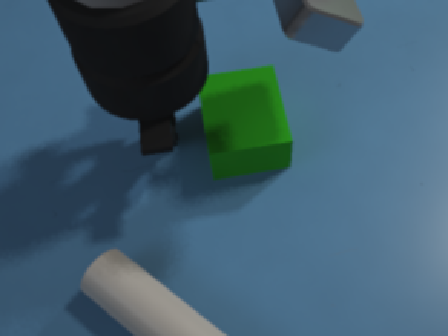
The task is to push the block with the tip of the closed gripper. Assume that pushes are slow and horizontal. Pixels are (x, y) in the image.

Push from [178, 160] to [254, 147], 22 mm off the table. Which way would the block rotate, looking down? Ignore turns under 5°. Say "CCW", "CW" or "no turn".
CCW
